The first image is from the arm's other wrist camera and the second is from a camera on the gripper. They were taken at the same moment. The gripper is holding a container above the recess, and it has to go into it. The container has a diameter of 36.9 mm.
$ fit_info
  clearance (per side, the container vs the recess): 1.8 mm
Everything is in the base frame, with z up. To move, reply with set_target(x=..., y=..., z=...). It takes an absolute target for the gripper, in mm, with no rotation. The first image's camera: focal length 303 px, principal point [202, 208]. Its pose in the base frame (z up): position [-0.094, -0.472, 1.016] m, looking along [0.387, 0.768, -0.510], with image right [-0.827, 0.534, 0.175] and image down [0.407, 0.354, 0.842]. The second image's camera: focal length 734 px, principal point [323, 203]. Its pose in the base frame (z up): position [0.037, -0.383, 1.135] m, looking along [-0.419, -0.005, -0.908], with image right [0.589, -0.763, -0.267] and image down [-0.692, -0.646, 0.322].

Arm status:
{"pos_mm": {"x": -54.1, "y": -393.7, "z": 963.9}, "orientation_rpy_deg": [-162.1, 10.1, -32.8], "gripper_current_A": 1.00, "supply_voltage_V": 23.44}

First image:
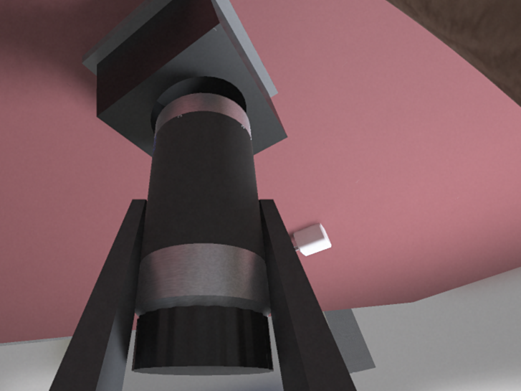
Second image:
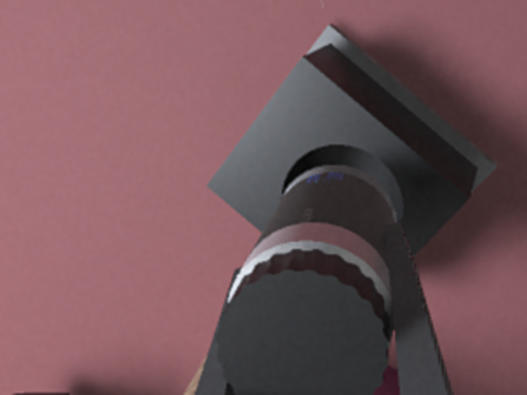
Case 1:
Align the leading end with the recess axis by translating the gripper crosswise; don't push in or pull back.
set_target(x=-52.8, y=-391.7, z=963.9)
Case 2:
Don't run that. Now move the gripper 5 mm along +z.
set_target(x=-54.1, y=-393.7, z=968.9)
